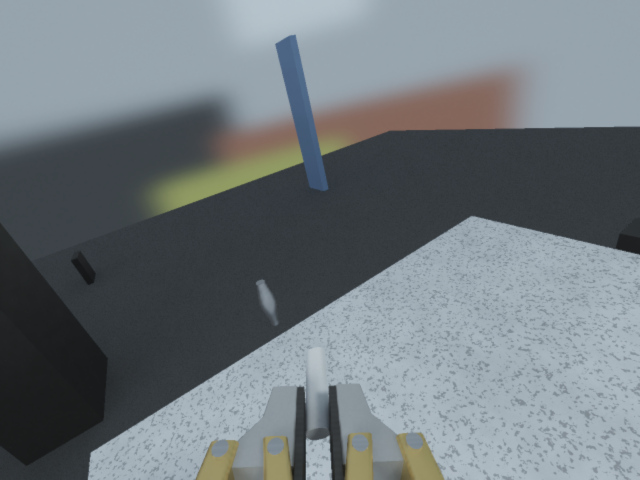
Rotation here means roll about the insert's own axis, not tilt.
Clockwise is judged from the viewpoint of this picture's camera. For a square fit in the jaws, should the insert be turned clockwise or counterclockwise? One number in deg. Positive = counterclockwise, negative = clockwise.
-19
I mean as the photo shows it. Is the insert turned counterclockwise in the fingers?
Yes
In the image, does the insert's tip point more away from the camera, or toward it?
Away
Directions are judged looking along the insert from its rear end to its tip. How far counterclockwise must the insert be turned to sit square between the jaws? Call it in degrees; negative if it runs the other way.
-19
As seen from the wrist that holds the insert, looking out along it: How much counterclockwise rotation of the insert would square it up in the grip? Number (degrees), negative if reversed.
-19
